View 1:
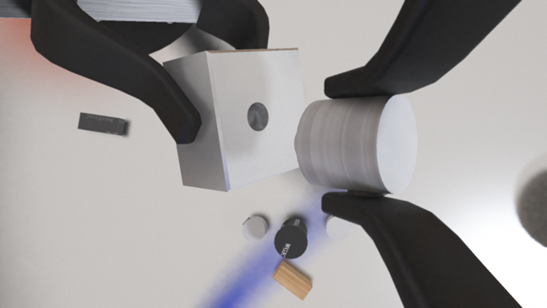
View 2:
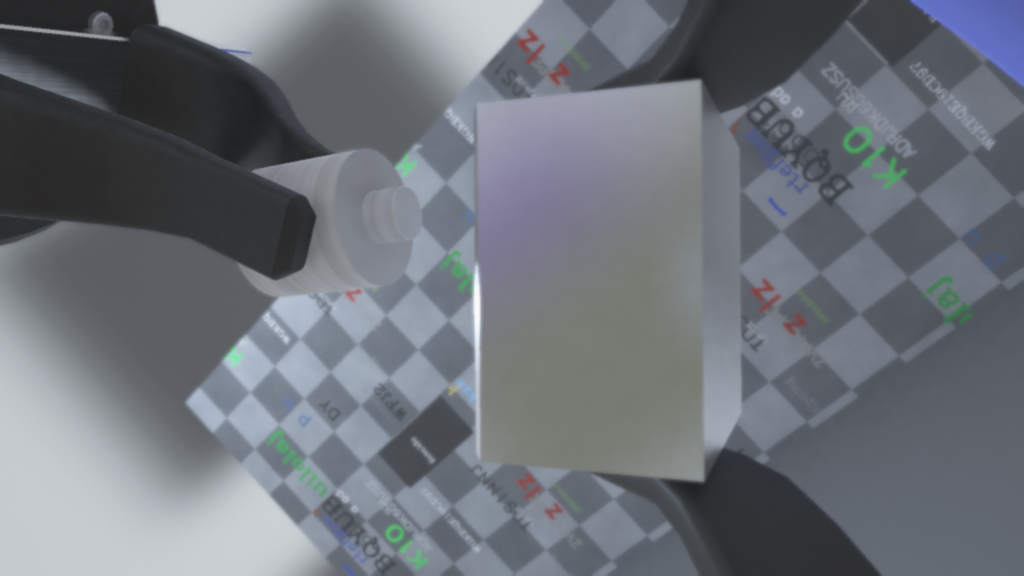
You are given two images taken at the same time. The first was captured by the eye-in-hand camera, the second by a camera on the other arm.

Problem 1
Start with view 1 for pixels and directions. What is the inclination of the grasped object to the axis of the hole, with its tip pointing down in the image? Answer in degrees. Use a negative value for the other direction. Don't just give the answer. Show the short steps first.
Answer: Tip at (303,143)
20 mm back along its center line: (373,144)
If it were straight, that would be at (369,143)
The difference has a component of 0.8 px down in the image
At about 4.34 px/mm, that's 0.8 / 4.34 = 0.2 mm
Its back end leans asin(0.2 / 20) = 1° that way, so its tip points up in the image
Final answer: -1
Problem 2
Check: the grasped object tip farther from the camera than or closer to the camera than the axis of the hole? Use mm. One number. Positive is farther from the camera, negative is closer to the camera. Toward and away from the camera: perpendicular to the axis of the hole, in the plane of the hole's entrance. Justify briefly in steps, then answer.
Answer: View 1: tip at (303,143), hole at (258,116)
View 2: tip at (408,212), hole at (536,252)
Let g be the gap along the axis, d the offset away from view 1's camera, and s the offset downward in view 1
s ≈ 7.9 mm
In view 1 it looks 11.5 mm out along the axis: 0.68 g + 0.73 d - 0.03 s = 11.5
In view 2 it looks 19.9 mm out along the axis: 0.94 g - 0.03 d - 0.34 s = 19.9
Solving: g = 23.8 mm, d = -6.1 mm
Final answer: -6.1
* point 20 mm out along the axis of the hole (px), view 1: (306,114)
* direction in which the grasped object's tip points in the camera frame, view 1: [-0.77, -0.03, 0.64]
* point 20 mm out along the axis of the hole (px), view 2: (407,255)
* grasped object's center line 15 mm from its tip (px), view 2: (330,224)
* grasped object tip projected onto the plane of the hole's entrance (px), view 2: (552,205)
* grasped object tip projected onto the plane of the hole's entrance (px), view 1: (244,142)
